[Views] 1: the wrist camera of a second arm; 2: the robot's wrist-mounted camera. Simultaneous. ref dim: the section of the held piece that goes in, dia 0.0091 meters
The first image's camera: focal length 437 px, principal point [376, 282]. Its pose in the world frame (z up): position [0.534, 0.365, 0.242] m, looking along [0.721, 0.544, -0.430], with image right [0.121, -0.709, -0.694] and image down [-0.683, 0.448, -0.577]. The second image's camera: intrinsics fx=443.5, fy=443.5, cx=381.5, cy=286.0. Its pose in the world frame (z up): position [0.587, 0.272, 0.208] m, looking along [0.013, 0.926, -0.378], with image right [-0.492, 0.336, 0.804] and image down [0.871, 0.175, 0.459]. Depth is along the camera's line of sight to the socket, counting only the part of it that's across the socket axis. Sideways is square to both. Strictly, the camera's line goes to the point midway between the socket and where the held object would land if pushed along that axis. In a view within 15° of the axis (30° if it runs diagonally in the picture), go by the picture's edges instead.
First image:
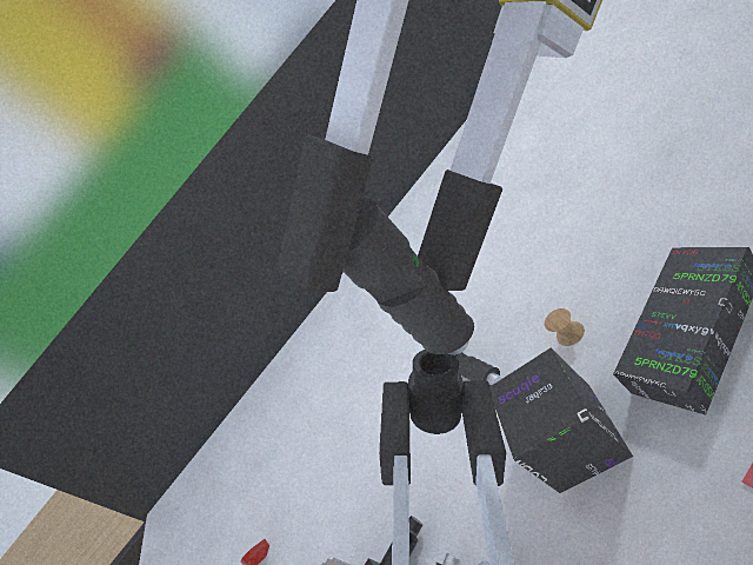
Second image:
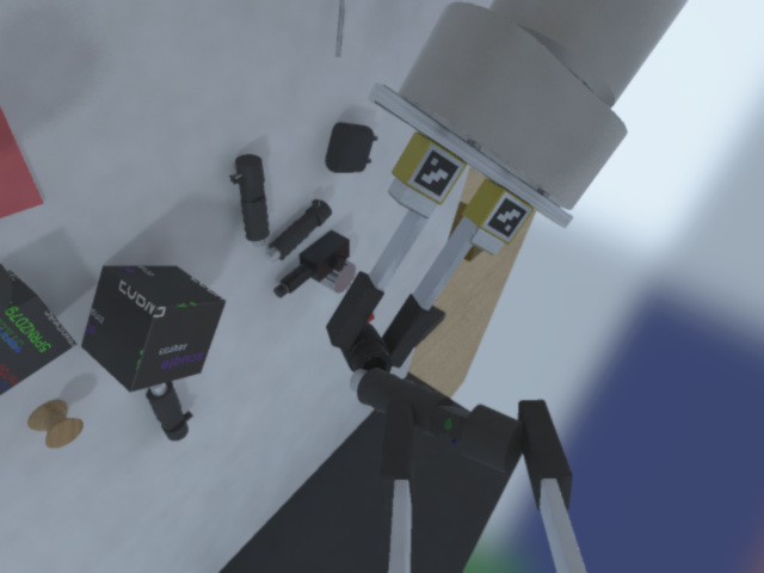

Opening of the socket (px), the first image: [435, 362]
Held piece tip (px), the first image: [455, 342]
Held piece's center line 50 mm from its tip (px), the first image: [377, 257]
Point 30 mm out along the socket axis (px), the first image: [435, 284]
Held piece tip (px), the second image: [357, 380]
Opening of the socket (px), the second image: [375, 368]
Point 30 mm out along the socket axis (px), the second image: [403, 416]
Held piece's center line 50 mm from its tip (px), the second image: [476, 430]
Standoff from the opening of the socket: 4 mm
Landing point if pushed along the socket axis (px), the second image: [354, 374]
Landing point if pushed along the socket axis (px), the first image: [455, 350]

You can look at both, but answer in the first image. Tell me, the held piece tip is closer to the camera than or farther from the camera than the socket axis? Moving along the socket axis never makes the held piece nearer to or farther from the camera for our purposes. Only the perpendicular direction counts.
Farther

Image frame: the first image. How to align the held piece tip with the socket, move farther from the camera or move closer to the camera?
Closer

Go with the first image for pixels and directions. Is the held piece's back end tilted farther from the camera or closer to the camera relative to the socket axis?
Closer

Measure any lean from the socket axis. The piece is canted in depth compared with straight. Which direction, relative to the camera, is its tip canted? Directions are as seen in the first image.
Away from the camera

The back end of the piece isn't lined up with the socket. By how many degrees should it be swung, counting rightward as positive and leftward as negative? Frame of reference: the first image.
+23°

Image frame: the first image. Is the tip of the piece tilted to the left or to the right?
The tip is tilted to the right.
